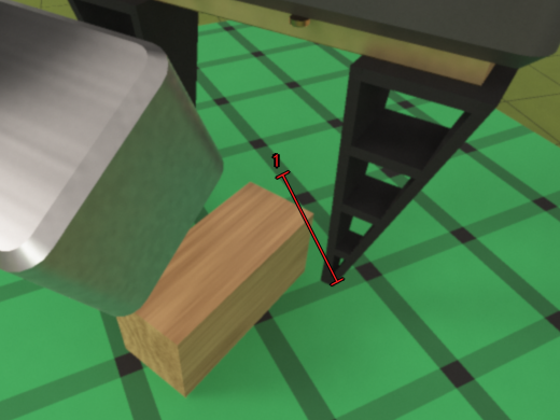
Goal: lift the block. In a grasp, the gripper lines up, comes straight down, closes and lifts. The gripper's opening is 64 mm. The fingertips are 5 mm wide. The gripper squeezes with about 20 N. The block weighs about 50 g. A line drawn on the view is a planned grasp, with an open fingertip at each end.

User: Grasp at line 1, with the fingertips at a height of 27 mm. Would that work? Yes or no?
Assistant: No
